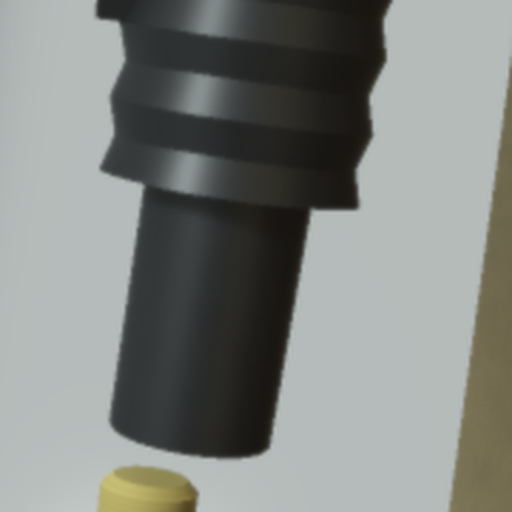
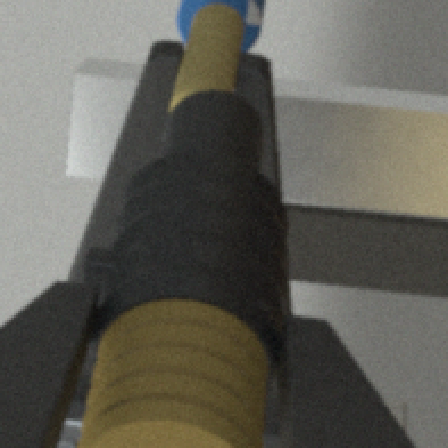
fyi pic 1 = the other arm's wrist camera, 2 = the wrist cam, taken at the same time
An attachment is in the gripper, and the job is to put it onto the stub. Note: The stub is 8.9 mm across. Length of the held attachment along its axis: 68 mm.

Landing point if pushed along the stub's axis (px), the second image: (218,117)
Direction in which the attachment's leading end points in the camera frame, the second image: [0.10, -0.53, 0.84]
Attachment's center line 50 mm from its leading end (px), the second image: (182,366)
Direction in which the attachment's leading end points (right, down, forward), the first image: [-0.14, 0.96, 0.26]

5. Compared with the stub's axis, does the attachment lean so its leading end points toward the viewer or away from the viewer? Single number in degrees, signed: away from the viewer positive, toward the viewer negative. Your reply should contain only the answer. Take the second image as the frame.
0
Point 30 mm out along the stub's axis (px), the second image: (172,237)

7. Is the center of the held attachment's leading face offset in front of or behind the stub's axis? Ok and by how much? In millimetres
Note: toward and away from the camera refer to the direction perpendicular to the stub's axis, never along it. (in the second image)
In front, 1 mm

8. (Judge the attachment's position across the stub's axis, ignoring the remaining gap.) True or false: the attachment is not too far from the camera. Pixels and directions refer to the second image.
True
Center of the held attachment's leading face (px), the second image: (215,131)

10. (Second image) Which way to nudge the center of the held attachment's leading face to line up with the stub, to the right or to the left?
Left

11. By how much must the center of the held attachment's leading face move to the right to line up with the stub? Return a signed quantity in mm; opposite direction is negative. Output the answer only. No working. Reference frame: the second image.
-3
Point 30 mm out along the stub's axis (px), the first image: (193,140)
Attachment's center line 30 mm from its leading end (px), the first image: (243,97)
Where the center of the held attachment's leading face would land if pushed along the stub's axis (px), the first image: (183,478)

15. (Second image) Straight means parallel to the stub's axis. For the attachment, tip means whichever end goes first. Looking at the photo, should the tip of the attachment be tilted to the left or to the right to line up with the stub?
To the right.

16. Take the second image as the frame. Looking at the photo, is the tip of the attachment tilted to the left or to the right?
To the left.
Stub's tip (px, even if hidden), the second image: (198,117)
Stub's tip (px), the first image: (150,476)
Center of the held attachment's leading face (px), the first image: (188,436)
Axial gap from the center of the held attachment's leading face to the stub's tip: 4 mm

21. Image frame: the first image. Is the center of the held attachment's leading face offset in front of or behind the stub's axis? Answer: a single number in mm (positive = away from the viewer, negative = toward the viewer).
1

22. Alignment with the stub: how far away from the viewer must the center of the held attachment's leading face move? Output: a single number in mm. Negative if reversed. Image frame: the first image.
-1

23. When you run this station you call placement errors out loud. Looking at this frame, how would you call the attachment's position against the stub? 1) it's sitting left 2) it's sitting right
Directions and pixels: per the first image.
2

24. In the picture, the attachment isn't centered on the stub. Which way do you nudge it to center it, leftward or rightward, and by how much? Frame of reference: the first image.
Leftward, 3 mm
